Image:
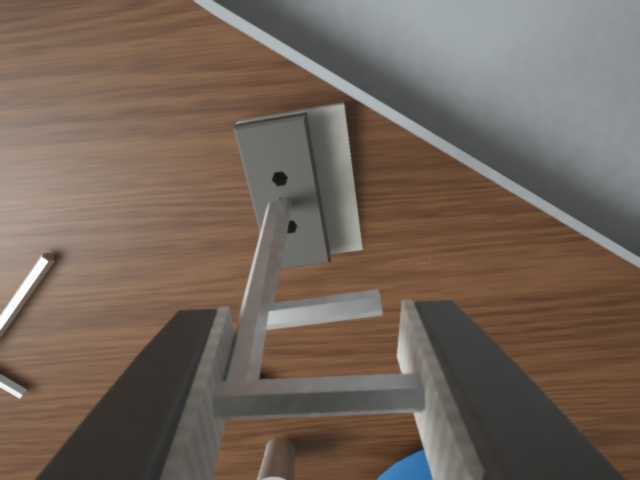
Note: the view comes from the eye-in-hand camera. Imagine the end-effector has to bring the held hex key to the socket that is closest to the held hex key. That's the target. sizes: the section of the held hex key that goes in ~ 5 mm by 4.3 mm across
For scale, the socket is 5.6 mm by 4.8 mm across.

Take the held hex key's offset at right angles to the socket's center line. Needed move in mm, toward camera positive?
2.0 mm

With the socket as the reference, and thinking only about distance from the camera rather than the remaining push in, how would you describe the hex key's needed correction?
Closer to the camera

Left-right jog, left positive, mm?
1.2 mm

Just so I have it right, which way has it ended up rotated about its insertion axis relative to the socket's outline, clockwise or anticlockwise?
Clockwise

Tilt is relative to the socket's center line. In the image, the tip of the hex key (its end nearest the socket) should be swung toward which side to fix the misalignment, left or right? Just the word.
right

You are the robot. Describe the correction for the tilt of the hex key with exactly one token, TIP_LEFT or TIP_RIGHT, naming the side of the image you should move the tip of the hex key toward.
TIP_RIGHT

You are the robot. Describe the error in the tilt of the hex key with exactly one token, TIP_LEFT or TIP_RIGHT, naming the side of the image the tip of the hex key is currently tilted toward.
TIP_LEFT
